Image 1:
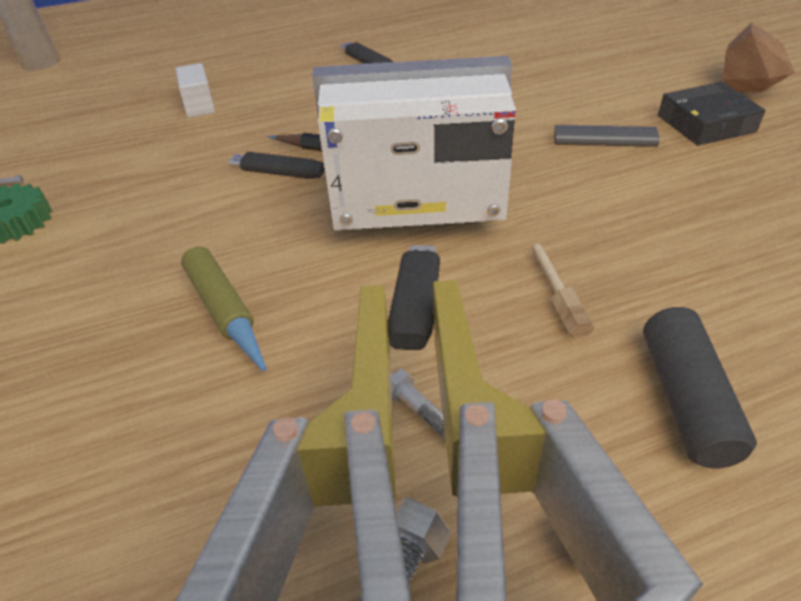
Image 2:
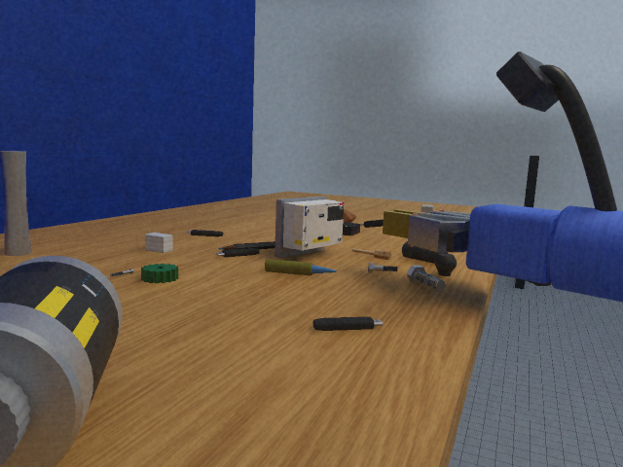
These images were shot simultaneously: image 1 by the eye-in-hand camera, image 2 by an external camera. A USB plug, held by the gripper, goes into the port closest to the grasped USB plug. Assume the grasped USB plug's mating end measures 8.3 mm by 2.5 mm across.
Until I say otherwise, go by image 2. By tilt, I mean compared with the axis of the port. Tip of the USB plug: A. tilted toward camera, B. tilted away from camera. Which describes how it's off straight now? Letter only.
B

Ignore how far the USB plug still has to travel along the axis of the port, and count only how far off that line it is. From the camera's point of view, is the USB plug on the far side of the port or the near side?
The far side

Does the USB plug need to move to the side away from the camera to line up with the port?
No

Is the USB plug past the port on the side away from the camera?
Yes

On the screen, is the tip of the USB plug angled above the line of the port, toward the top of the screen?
No

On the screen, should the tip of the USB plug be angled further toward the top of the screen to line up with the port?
Yes

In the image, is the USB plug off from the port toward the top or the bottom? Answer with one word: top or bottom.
bottom
